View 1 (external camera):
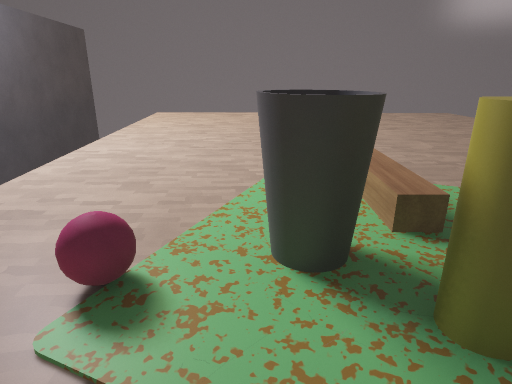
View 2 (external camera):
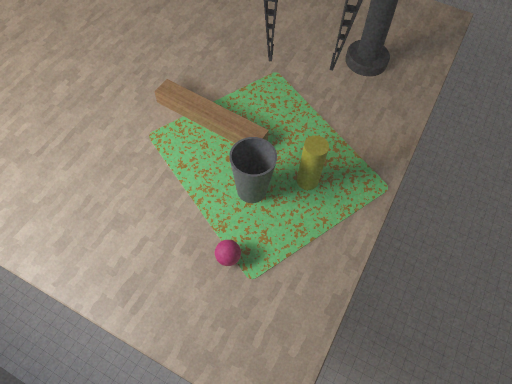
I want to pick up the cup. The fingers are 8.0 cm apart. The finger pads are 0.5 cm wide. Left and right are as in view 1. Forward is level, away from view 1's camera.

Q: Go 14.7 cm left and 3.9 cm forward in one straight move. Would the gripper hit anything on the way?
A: No.
